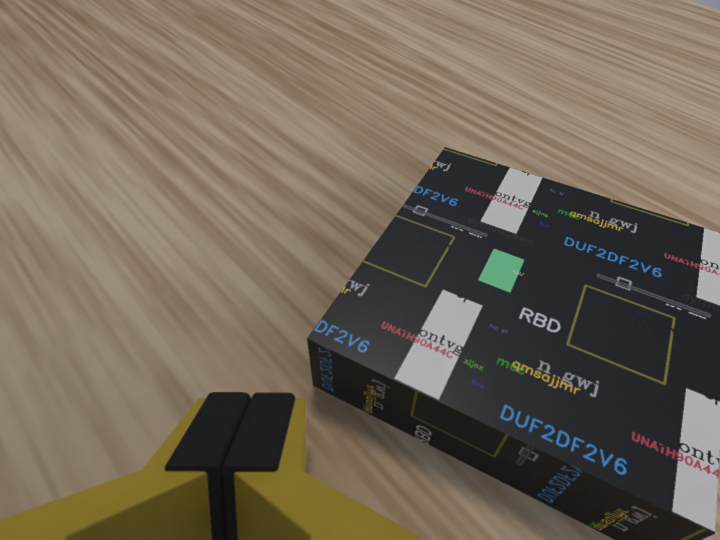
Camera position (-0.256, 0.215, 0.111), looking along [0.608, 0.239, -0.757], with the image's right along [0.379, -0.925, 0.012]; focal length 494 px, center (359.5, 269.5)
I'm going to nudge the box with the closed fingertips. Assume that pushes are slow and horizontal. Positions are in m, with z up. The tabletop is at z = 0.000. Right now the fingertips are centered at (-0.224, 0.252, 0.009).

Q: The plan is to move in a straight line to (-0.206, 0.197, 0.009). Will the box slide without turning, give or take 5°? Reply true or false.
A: false
